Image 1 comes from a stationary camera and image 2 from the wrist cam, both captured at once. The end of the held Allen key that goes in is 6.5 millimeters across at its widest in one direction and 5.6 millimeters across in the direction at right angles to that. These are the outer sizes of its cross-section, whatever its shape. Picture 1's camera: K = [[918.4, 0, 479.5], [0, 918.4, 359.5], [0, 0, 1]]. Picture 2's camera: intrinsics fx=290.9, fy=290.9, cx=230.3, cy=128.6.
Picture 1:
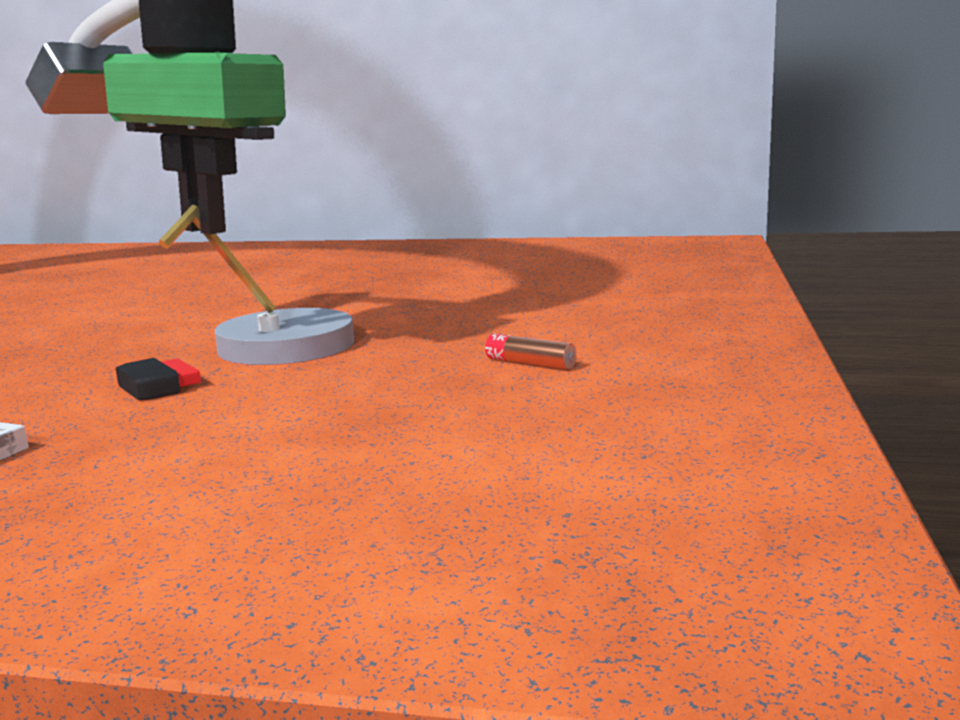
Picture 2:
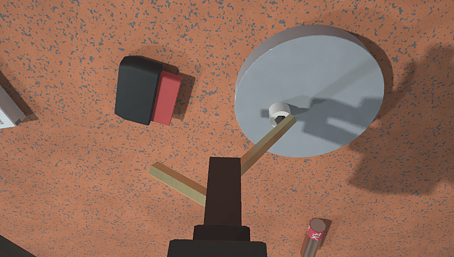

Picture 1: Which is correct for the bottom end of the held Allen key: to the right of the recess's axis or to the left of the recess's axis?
Right
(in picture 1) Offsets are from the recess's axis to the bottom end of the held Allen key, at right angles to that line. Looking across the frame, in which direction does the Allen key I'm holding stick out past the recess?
To the right.
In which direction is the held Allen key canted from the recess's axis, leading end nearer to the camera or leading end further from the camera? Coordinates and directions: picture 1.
Further
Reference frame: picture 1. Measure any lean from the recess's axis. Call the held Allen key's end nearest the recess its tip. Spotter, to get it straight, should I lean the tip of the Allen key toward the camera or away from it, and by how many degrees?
Toward the camera, 16°
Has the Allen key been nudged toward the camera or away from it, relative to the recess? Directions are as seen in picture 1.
Away from it
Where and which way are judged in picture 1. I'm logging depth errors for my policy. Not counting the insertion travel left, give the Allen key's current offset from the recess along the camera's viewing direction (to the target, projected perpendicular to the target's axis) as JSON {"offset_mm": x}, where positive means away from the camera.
{"offset_mm": 5.1}
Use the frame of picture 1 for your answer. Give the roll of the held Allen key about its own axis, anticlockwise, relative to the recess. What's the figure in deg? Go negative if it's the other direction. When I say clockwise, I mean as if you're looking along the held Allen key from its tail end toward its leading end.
0
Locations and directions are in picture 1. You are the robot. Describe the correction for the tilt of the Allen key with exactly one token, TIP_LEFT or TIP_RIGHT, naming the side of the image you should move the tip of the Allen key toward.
TIP_LEFT
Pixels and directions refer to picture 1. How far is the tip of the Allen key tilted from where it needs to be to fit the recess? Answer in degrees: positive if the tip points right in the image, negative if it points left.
+30°
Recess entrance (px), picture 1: (268, 314)
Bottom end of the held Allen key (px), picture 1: (271, 309)
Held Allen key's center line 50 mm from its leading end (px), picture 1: (219, 246)
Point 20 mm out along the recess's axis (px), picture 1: (264, 281)
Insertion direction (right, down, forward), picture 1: [0.04, 0.96, 0.28]
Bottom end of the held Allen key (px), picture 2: (291, 119)
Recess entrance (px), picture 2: (280, 120)
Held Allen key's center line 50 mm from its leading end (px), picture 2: (242, 165)
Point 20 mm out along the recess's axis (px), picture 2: (284, 145)
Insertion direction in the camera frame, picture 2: [0.03, -0.64, 0.77]
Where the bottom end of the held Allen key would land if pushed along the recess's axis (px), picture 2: (291, 117)
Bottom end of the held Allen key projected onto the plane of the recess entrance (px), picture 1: (272, 312)
